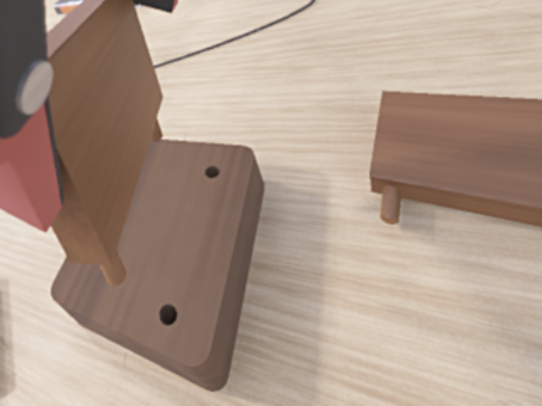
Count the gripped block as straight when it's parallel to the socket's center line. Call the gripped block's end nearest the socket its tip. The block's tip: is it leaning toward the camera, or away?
toward

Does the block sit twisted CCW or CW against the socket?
It sits twisted 14° CCW.

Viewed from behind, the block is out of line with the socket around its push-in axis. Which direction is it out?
Counterclockwise

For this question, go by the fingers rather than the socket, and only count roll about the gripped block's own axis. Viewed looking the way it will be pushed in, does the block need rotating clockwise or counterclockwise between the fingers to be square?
clockwise

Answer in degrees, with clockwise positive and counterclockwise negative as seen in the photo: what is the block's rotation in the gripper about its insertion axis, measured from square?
-13°

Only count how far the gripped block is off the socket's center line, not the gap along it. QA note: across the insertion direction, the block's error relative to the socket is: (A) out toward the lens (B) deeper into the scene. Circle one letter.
A

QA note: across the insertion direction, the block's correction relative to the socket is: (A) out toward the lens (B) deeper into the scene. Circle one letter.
B

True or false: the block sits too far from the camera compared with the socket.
False

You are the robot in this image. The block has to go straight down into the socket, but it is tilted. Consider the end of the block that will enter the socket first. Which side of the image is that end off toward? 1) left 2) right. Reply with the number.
1

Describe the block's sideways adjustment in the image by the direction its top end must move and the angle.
Left, 8°

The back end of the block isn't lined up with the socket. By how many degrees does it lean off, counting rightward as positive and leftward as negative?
+8°

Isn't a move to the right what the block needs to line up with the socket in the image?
Yes
